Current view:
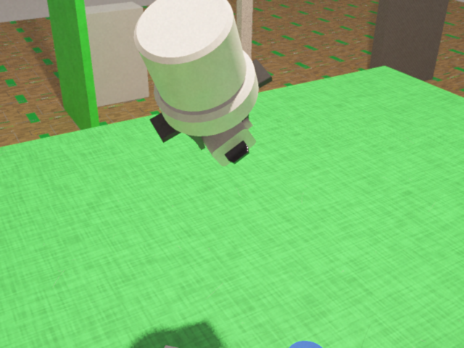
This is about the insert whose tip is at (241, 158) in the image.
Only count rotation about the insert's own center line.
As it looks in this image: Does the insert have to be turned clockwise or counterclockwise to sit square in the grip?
Clockwise
